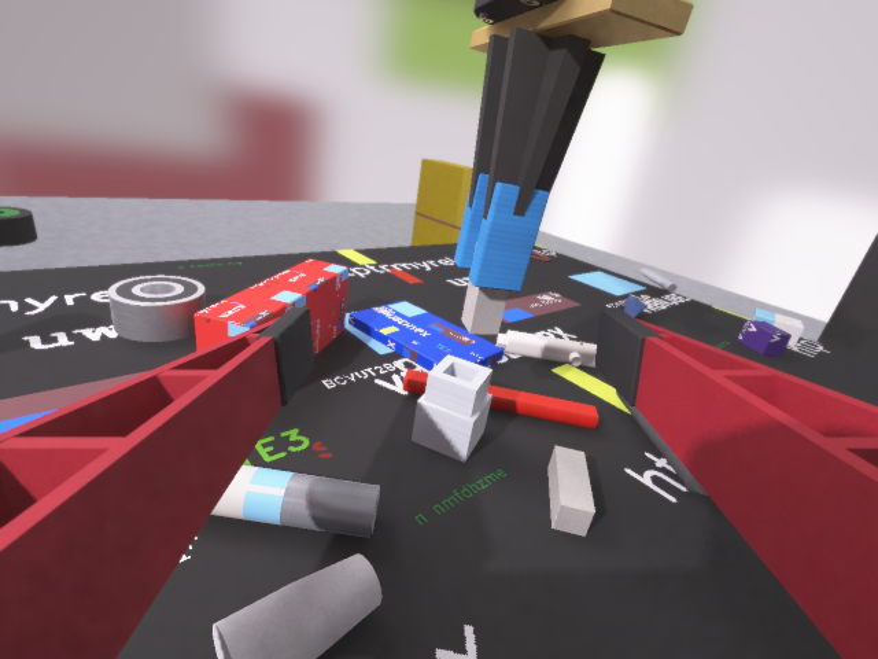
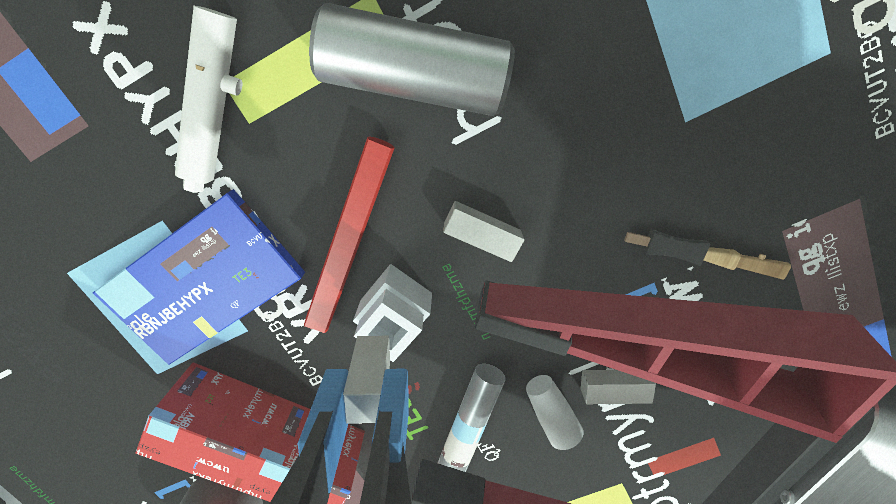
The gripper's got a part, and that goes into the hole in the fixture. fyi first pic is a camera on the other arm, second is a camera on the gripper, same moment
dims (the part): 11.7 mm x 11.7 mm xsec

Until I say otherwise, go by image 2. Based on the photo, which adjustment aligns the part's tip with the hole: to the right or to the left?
Right
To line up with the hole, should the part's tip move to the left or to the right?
Right
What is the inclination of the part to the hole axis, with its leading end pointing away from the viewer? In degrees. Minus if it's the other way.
0
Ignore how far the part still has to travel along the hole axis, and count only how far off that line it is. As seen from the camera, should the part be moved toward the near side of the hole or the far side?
far
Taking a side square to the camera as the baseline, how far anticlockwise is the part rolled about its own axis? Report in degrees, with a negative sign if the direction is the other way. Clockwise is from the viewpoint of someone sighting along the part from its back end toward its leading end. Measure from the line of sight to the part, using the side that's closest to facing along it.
11
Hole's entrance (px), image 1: (461, 371)
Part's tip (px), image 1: (479, 327)
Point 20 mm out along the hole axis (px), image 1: (470, 326)
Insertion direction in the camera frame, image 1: [-0.15, 0.90, 0.42]
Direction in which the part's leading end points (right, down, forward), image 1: [-0.15, 0.88, 0.46]
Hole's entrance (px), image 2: (387, 333)
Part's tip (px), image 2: (374, 348)
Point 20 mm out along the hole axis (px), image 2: (381, 362)
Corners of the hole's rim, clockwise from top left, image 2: (384, 315), (408, 331), (391, 350), (367, 335)
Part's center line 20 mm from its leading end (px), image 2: (367, 383)
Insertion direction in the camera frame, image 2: [0.01, -0.39, 0.92]
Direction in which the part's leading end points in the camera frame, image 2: [-0.04, -0.40, 0.92]
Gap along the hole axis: 18.5 mm
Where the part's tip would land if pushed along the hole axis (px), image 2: (380, 322)
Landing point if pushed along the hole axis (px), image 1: (470, 368)
